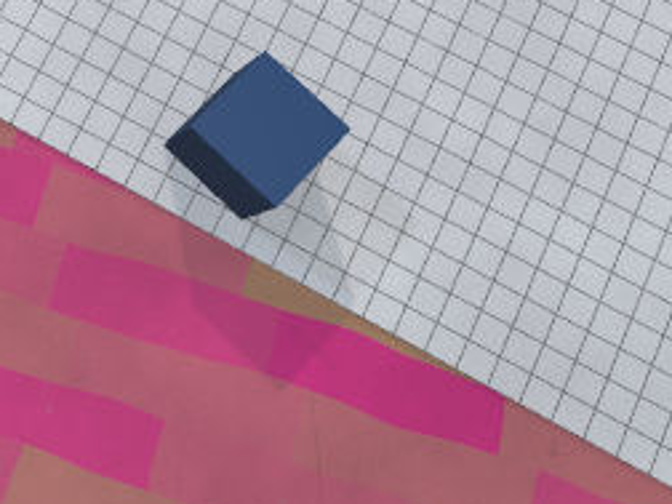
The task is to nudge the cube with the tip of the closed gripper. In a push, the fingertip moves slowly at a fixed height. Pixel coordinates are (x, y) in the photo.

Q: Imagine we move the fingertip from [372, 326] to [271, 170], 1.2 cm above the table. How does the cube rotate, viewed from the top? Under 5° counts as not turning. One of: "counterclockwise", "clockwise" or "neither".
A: neither

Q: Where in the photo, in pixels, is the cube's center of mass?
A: [252, 137]

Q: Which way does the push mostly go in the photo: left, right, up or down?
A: up
